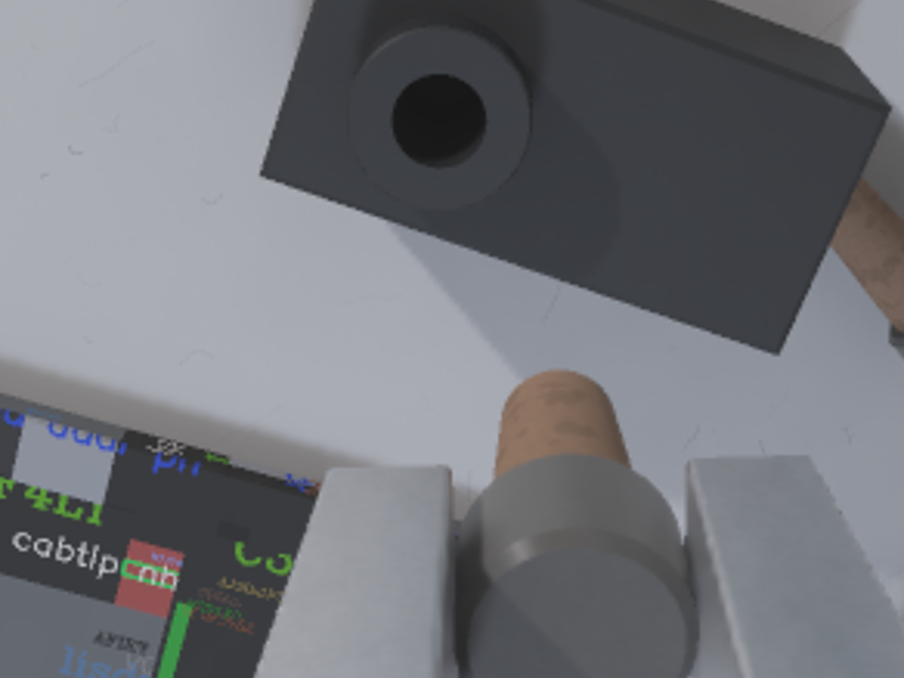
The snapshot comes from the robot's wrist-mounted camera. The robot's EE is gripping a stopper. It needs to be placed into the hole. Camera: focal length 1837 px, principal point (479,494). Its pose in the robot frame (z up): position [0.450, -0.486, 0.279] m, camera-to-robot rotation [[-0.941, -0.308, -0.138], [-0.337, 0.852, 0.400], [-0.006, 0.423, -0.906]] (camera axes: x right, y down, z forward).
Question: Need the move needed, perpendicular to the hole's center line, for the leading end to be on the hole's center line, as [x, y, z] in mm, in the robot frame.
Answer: [13.2, -0.2, 0.0]
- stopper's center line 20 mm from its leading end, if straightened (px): (566,526)
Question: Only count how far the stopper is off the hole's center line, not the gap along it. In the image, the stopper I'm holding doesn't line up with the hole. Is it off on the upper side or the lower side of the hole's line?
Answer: lower
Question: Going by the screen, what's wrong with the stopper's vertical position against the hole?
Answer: It's low
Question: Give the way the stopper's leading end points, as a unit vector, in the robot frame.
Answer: [0.00, 0.00, -1.00]
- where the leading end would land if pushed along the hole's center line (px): (535,157)
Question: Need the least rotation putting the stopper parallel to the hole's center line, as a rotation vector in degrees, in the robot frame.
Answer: [0, 0, 0]
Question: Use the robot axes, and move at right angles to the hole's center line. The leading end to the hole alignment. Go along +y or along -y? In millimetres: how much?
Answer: 0 mm
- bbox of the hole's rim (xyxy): [391, 74, 486, 168]
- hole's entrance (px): (439,121)
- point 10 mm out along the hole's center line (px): (437,141)
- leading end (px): (558,423)
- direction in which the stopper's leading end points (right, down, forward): [0.01, -0.43, 0.90]
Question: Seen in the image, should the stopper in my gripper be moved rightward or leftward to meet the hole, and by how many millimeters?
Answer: Leftward, 12 mm
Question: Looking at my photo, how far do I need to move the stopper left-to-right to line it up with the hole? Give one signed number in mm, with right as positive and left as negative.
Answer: -12 mm
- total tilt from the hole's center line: 0°
